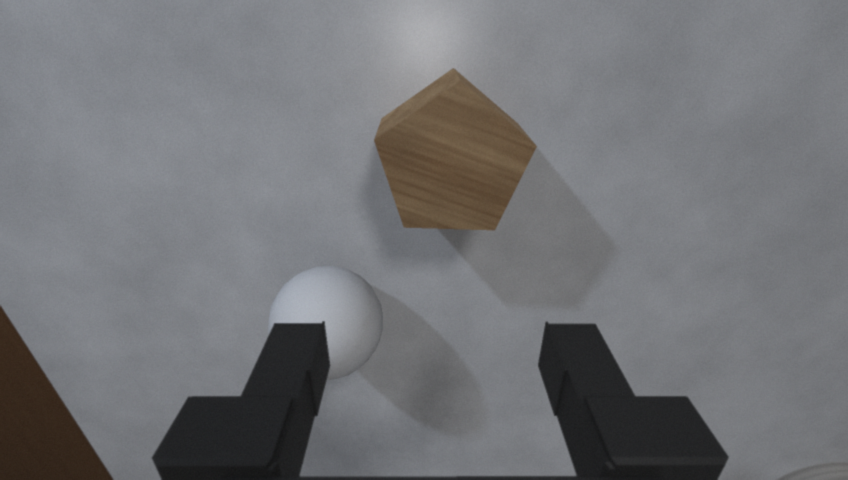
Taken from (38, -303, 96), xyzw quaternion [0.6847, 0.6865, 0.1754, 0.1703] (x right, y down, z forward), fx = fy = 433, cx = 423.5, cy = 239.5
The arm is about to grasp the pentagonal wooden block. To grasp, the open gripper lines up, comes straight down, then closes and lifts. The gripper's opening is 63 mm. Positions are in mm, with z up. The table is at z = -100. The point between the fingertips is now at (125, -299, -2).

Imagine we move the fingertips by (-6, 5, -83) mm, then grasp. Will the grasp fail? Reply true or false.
false

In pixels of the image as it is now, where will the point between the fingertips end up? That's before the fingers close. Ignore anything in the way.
(440, 209)

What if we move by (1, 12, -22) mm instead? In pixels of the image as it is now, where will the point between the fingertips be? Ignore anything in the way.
(468, 300)

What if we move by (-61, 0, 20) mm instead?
(442, 168)

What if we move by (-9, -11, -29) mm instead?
(401, 264)

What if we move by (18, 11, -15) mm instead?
(463, 354)

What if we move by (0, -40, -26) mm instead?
(318, 293)

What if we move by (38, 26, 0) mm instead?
(510, 429)

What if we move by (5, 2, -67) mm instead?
(434, 247)

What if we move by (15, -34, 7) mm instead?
(318, 400)
